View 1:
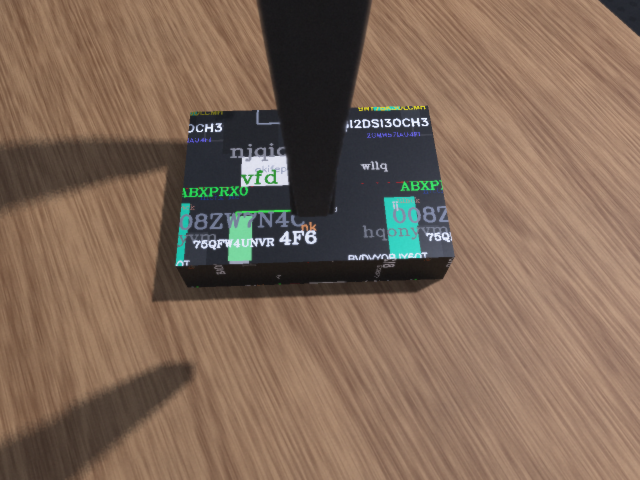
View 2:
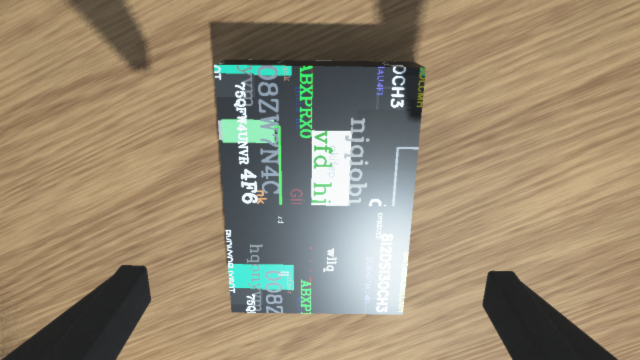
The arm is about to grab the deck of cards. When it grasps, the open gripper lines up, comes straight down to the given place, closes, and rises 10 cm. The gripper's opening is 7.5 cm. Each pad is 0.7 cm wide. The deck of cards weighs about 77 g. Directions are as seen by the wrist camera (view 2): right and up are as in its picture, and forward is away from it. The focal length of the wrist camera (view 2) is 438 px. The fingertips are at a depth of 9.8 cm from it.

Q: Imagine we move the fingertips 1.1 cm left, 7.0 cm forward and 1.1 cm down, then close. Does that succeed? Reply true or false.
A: false
